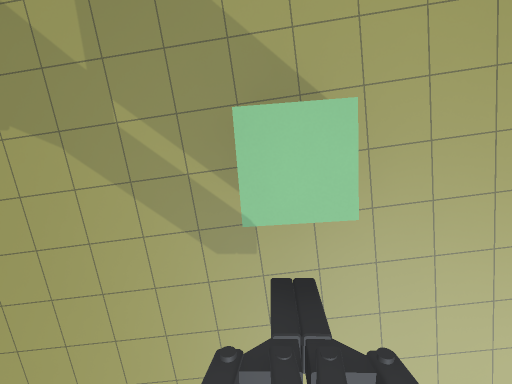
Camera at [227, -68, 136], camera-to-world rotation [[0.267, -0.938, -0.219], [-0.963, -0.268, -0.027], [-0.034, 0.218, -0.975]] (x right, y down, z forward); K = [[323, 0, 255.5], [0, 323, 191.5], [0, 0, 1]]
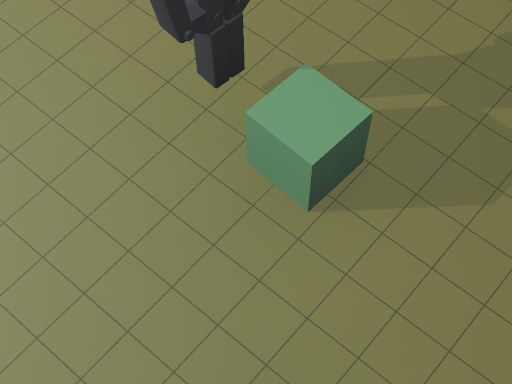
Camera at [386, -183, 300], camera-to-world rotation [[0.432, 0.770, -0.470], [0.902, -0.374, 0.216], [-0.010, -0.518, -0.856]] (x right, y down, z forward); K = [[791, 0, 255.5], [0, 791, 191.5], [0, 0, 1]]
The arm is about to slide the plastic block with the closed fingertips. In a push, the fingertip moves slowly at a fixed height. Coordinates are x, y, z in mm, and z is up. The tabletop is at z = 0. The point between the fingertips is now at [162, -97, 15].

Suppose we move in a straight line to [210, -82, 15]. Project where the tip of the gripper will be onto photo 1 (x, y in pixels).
[291, 175]

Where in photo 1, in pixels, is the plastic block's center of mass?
[292, 158]

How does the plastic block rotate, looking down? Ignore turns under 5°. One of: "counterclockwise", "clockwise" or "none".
none

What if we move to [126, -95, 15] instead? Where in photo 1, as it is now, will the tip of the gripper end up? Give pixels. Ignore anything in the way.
[263, 365]

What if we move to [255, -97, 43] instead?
[403, 44]
